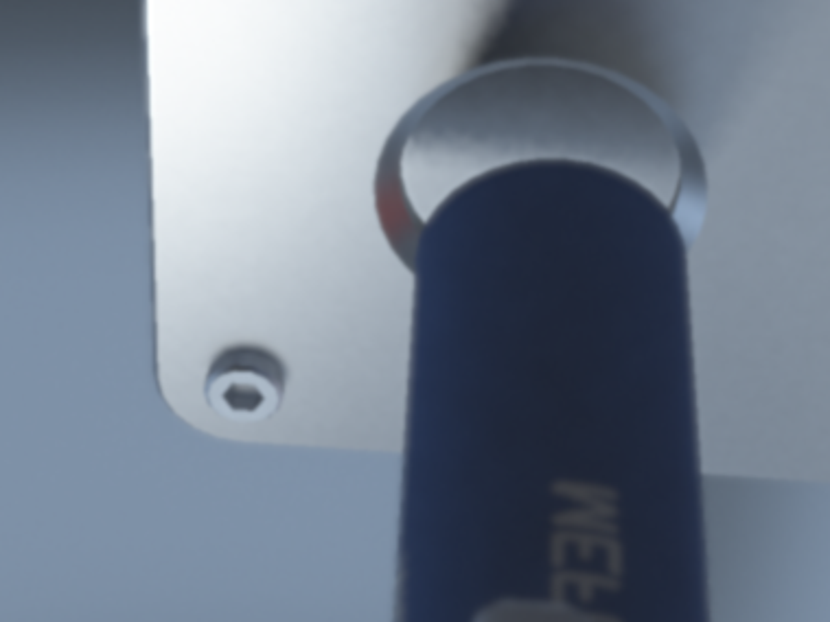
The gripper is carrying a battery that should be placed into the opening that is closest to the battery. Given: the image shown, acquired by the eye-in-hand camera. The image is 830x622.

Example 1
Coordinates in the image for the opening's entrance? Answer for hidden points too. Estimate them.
[540, 196]
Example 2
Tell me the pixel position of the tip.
[551, 262]
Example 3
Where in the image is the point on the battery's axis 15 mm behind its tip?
[551, 463]
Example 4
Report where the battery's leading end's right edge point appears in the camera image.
[686, 262]
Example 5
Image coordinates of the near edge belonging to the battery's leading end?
[551, 153]
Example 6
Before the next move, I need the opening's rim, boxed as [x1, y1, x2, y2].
[399, 79, 682, 303]
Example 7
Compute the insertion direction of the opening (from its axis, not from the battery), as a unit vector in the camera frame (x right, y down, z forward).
[-0.01, -0.71, 0.71]
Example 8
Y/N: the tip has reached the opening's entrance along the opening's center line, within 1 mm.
No
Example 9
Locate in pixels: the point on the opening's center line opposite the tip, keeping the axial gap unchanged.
[540, 273]
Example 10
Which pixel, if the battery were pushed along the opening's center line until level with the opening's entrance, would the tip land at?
[551, 185]
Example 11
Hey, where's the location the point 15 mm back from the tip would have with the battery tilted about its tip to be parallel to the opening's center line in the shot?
[551, 463]
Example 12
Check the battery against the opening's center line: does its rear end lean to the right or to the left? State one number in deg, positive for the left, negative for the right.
0
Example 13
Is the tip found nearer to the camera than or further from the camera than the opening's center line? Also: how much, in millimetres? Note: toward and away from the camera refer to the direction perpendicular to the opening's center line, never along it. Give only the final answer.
1 mm nearer
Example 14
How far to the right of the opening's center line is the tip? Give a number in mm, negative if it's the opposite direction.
1
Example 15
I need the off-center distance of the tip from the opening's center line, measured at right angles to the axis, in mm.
1
